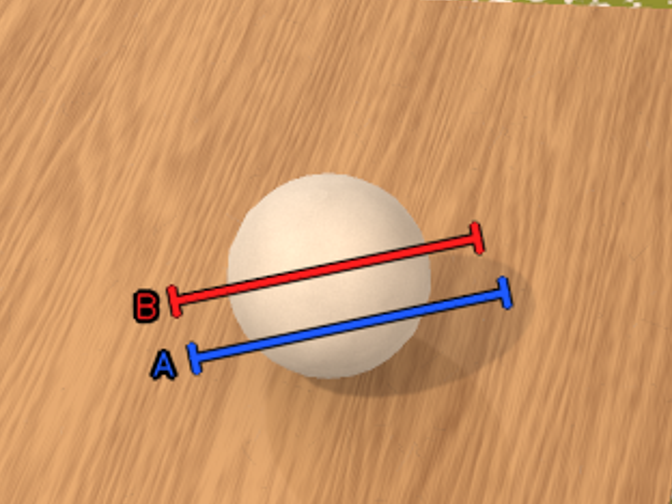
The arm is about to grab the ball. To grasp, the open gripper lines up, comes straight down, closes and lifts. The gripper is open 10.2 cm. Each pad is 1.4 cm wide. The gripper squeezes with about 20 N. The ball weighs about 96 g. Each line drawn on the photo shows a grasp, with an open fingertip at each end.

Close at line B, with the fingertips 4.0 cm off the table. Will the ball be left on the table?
No
